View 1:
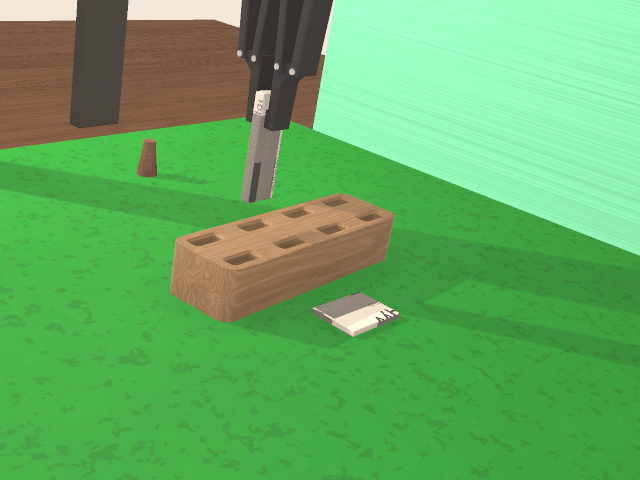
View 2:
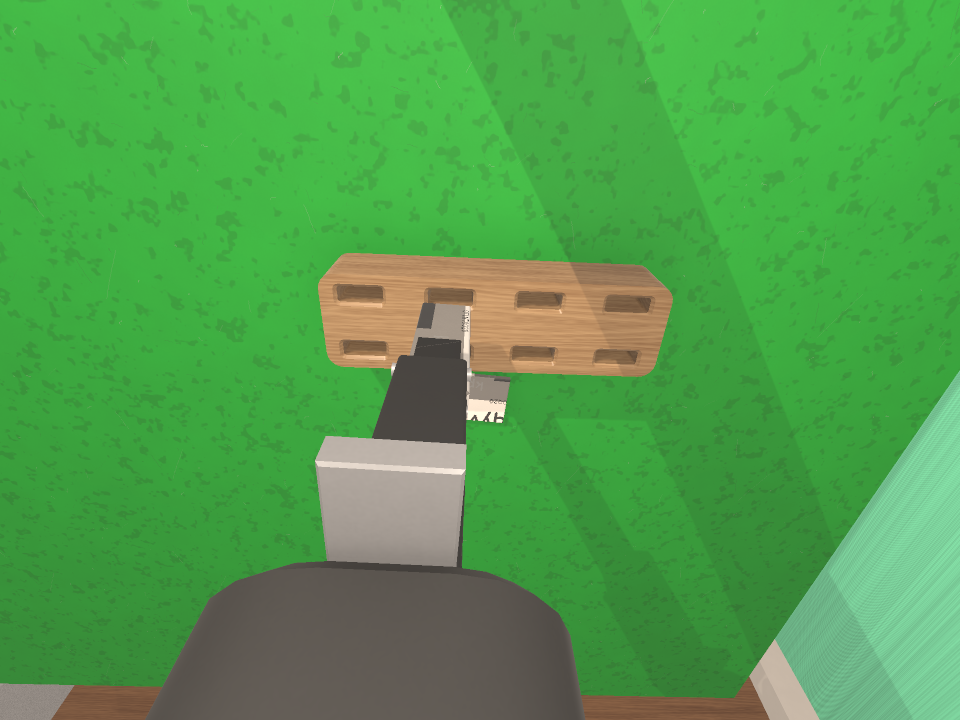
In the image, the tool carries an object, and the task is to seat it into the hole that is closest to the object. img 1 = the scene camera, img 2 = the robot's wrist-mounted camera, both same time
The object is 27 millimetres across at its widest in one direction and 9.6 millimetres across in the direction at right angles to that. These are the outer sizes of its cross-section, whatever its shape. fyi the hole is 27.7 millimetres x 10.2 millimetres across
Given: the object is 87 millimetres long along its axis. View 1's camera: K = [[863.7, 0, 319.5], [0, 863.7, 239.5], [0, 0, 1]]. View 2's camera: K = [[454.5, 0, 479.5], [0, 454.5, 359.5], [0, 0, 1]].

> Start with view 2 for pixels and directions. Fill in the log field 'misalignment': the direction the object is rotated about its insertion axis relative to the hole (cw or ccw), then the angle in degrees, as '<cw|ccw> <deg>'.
cw 2
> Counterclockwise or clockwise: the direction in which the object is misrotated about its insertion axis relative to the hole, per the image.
clockwise
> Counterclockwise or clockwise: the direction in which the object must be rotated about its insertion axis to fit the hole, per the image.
counterclockwise
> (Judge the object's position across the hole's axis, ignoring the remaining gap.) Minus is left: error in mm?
-1 mm
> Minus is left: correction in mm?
1 mm
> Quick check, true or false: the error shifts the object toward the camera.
True
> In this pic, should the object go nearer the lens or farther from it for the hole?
Farther
